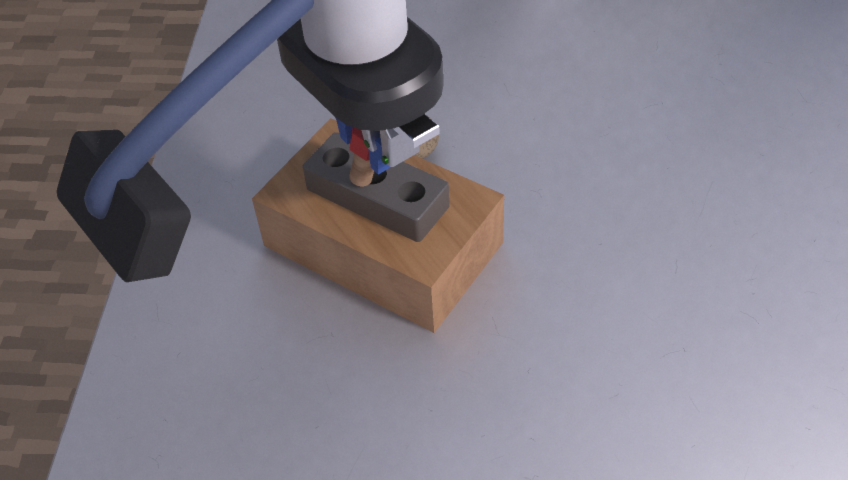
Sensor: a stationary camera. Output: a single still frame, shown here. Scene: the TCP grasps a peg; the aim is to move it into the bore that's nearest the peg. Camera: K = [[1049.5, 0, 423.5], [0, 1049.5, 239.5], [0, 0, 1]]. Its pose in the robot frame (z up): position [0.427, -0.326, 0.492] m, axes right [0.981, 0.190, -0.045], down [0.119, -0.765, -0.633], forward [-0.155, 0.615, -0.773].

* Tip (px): (360, 177)
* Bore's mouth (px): (373, 174)
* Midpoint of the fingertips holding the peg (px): (369, 149)
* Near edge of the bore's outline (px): (374, 184)
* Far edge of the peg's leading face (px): (359, 168)
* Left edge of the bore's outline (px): (359, 175)
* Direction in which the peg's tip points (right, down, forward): [-0.19, 0.56, 0.80]
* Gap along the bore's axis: 3.5 mm
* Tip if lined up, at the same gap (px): (372, 169)
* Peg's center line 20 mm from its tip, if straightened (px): (357, 152)
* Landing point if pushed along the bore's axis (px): (361, 181)
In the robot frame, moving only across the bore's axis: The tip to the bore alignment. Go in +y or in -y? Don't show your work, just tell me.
+y
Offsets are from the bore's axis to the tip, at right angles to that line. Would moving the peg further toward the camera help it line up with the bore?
No
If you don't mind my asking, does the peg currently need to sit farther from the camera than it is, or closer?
farther
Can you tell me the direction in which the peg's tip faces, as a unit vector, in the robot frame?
[-0.24, 0.03, -0.97]
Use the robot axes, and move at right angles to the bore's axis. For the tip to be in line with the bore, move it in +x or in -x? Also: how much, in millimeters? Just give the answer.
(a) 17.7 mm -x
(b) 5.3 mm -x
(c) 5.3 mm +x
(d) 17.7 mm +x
c
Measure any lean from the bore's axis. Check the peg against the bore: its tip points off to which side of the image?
Left
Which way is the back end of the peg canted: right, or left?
It's canted right.
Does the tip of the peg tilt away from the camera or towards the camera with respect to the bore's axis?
Away
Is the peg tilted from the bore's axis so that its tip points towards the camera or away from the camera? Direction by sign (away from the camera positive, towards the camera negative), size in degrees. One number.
6
